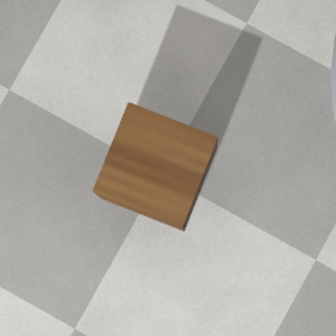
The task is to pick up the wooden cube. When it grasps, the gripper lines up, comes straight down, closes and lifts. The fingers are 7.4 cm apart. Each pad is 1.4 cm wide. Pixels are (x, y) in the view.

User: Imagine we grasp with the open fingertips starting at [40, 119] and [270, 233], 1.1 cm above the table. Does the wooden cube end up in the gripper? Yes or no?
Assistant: Yes
